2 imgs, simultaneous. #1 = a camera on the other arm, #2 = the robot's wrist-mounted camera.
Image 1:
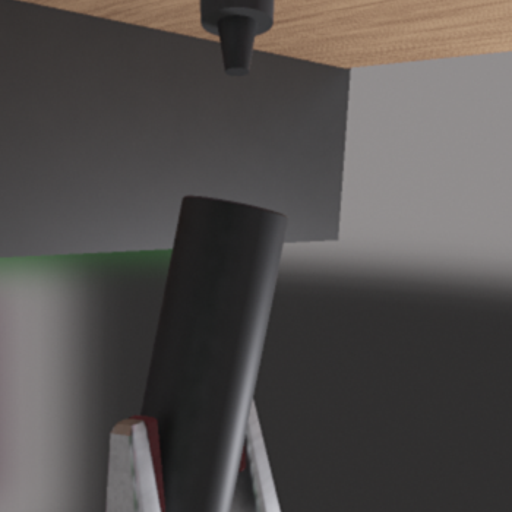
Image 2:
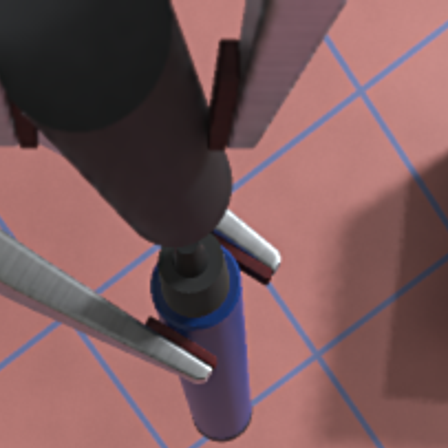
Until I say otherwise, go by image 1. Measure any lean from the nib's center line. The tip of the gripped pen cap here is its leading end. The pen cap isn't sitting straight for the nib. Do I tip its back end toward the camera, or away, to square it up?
Toward

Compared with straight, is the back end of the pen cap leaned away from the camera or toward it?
Away from the camera

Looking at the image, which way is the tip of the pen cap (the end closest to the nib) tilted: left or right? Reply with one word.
right
